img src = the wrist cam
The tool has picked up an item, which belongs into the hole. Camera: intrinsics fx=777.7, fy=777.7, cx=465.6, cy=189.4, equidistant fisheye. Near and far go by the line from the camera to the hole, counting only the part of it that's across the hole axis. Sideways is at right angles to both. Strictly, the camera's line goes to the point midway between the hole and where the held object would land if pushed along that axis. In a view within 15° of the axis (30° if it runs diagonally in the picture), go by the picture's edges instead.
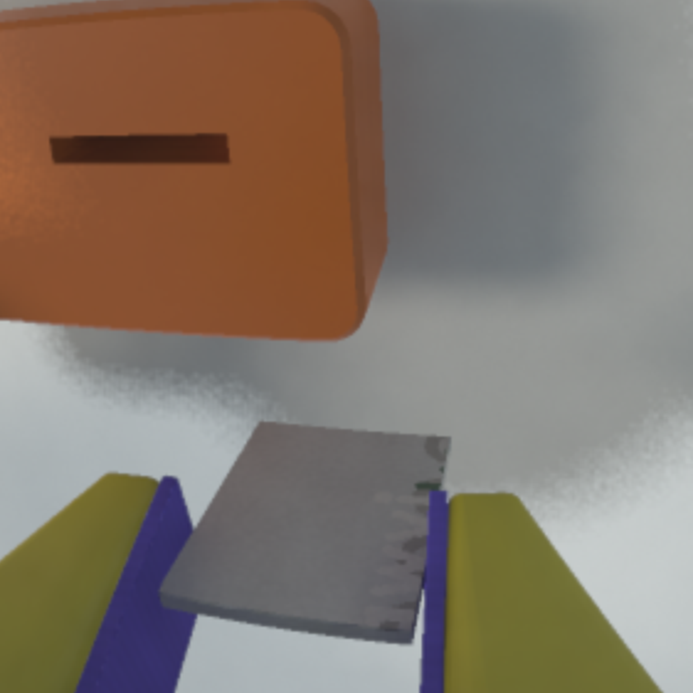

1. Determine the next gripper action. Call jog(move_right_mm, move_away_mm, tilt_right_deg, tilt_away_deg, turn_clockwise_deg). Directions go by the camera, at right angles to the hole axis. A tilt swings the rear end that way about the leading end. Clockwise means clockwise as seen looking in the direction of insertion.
jog(-42.3, -10.2, 5, 2, -1)
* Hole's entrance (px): [134, 149]
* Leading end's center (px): [353, 435]
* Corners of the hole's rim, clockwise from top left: [48, 136], [227, 133], [230, 163], [53, 164]
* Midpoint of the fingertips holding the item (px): [310, 537]
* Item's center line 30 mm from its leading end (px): [285, 607]
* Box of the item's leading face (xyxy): [260, 419, 450, 450]
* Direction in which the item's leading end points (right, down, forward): [0.09, -0.27, 0.96]
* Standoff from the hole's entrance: 10.1 mm
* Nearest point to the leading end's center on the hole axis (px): [97, 175]
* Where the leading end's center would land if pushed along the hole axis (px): [366, 390]
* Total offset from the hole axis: 43.5 mm
